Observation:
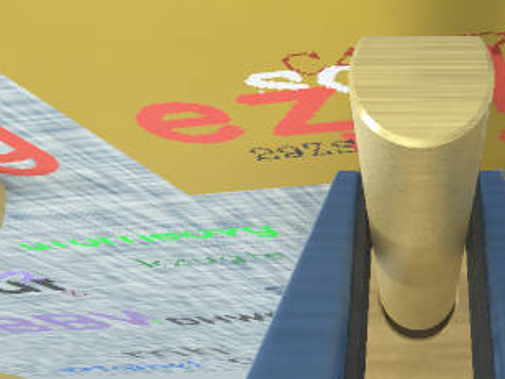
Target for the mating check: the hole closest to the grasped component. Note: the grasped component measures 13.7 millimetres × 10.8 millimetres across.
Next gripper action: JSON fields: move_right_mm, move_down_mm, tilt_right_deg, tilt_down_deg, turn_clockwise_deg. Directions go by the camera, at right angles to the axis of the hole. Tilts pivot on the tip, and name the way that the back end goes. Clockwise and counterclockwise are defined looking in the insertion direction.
{"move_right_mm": 0.1, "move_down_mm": 0.0, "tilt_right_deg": 0, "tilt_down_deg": 0, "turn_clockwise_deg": 0}
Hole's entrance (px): x=418, y=295
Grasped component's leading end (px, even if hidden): x=418, y=286
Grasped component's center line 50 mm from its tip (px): x=419, y=204
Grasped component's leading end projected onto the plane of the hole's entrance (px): x=417, y=295
